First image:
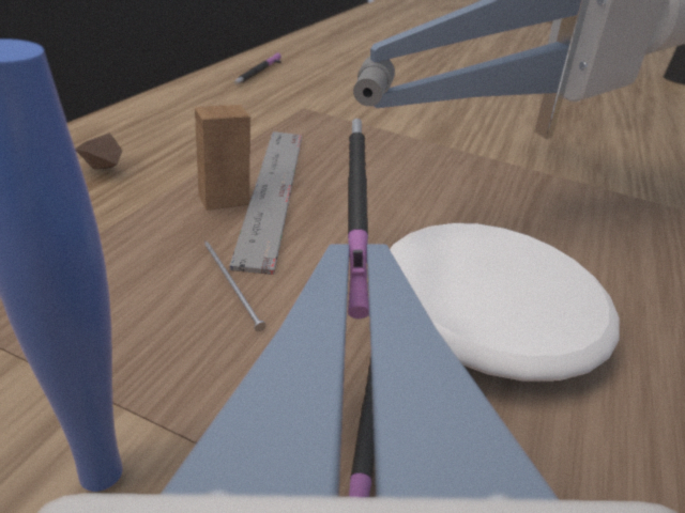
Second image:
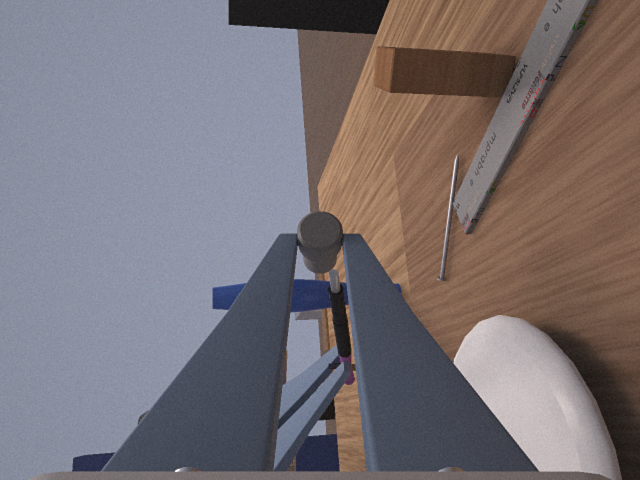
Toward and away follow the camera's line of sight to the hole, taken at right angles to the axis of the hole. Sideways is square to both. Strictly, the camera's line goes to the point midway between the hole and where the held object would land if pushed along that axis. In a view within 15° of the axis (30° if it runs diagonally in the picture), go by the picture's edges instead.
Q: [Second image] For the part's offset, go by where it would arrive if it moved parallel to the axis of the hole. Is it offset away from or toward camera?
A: Away
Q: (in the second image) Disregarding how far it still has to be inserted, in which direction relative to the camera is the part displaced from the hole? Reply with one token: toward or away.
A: away
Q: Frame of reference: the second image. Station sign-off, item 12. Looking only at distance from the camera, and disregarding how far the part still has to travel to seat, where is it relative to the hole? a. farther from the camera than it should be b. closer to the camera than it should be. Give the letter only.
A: a
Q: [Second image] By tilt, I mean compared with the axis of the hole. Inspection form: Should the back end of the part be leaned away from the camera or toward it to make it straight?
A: The back end should be leaned 14° away from the camera.
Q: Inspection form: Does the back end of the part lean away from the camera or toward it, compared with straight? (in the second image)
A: The back end leans 14° toward the camera.
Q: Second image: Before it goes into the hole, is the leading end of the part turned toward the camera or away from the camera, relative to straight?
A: away
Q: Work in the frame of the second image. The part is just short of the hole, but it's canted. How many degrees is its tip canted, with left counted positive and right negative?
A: +7°
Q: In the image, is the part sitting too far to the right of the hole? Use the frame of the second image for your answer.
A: Yes
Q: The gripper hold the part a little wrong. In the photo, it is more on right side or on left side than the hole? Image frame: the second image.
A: Right side
